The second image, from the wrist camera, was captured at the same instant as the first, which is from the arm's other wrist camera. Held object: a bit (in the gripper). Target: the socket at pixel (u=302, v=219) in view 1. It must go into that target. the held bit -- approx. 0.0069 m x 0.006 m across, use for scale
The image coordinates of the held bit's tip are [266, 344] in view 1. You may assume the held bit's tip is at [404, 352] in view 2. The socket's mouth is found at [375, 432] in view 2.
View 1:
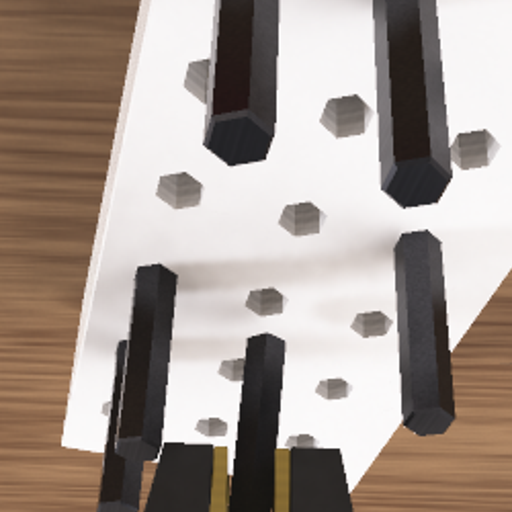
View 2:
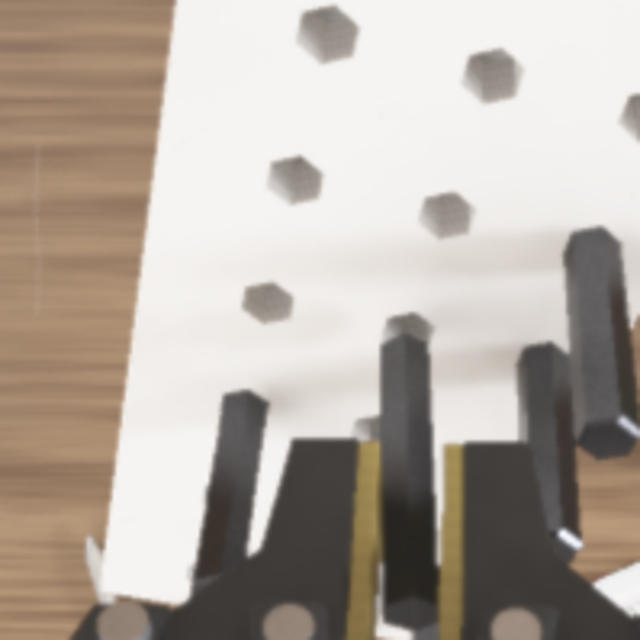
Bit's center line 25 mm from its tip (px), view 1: [252, 483]
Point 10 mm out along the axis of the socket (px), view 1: [301, 273]
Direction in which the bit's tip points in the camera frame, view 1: [0.07, -0.87, 0.49]
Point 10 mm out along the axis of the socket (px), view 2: [371, 488]
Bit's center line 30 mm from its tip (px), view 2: [409, 544]
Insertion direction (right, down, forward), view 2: [0.01, -0.75, 0.66]
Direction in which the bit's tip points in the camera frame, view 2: [-0.05, -0.74, 0.67]
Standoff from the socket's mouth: 6.3 mm
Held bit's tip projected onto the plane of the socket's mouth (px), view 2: [406, 317]
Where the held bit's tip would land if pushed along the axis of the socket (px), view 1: [267, 312]

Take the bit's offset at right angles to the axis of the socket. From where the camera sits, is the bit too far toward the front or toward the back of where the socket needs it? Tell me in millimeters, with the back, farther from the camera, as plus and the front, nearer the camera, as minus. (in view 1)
+20.3 mm

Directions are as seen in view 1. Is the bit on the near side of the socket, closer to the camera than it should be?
No

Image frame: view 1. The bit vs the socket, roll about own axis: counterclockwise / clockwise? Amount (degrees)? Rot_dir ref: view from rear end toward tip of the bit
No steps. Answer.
Counterclockwise, 14 degrees

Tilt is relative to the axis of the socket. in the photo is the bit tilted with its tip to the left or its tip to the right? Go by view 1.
right

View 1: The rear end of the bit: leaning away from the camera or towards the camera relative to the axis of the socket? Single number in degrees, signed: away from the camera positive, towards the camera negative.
1
